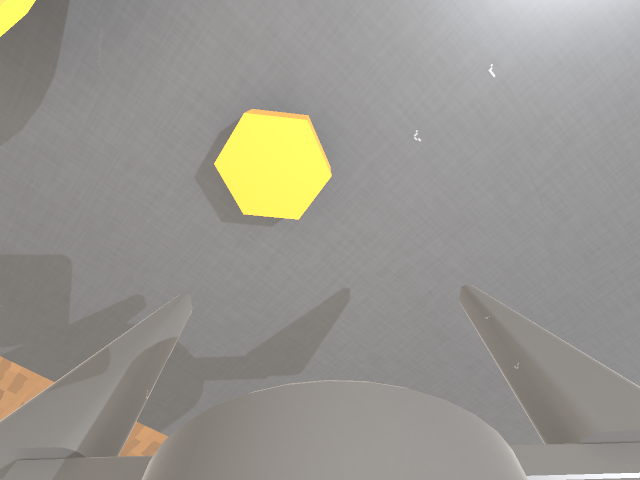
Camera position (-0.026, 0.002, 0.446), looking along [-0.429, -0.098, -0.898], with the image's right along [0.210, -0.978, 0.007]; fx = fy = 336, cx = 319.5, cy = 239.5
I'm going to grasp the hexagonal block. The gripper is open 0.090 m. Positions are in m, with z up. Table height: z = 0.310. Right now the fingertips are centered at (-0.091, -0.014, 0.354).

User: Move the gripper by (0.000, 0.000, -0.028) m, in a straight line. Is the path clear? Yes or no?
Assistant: Yes

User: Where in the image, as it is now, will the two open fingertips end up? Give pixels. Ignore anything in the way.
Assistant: (213, 261) and (434, 253)

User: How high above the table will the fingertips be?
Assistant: 0.016 m
